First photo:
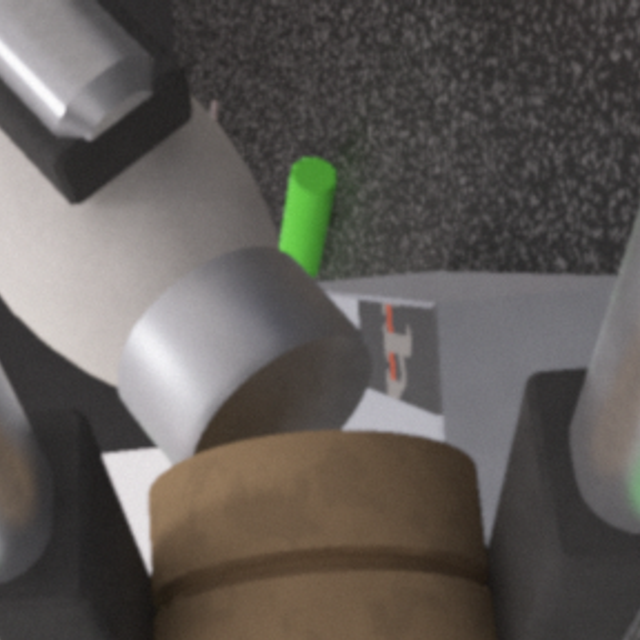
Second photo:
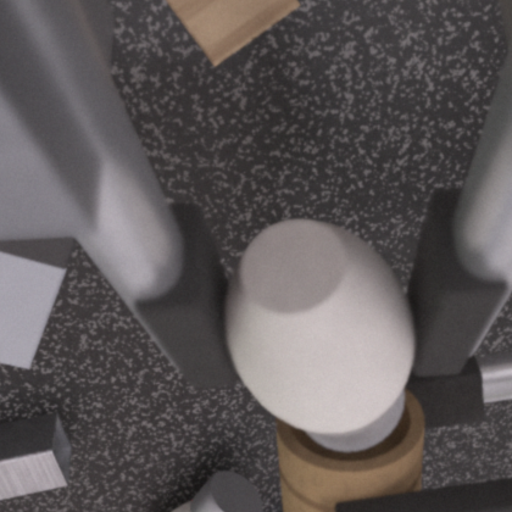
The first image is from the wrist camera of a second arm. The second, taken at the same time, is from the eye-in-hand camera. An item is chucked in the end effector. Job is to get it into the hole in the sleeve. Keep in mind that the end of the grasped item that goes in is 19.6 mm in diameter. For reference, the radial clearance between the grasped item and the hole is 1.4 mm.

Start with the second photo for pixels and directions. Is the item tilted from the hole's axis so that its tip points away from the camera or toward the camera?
Away

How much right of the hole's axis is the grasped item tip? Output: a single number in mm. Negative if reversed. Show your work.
Tip at (349, 397), hole at (349, 417)
Gap along the axis ≈ 6.3 mm
Pushed straight in, it lands at (349, 424)
Its miss has a component of 0.1 px right
Scale that way ≈ 5.46 px/mm
Offset = 0.1 / 5.46 = 0.0 mm
Answer: 0.0

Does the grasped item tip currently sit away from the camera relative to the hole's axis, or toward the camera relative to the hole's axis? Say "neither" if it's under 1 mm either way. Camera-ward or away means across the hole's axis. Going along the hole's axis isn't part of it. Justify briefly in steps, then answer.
The second photo: tip at (349, 397), hole at (349, 417)
The first photo: tip at (283, 420), hole at (312, 488)
Let g be the gap along the axis, d the offset away from the second photo's camera, and s the offset to the right in the second photo
s ≈ 0.0 mm
In the second photo it looks 3.4 mm out along the axis: 0.75 g + 0.66 d = 3.4
In the first photo it looks -2.0 mm across the axis (right is positive): 1.0 d - 0.07 s = -2.0
Solving: g = 6.3 mm, d = -2.0 mm
Answer: Toward

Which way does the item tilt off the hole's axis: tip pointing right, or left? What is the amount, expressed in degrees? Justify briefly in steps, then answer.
Tip at (349, 397)
50 mm back along its center line: (293, 266)
If it were straight, that would be at (345, 124)
The difference has a component of 48.8 px left
At about 7.73 px/mm, that's 48.8 / 7.73 = 6.3 mm
Its tail end leans asin(6.3 / 50) = 7° that way, so its tip points right
Answer: Right, 7 deg

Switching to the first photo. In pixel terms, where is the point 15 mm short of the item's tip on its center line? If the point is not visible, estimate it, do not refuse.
(188, 305)

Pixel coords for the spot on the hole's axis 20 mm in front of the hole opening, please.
(295, 272)

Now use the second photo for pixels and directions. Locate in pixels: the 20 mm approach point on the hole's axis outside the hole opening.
(348, 327)

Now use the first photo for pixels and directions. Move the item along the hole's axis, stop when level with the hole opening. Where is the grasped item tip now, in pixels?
(288, 491)

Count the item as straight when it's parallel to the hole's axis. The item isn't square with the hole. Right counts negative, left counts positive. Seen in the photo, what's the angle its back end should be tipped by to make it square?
-31°
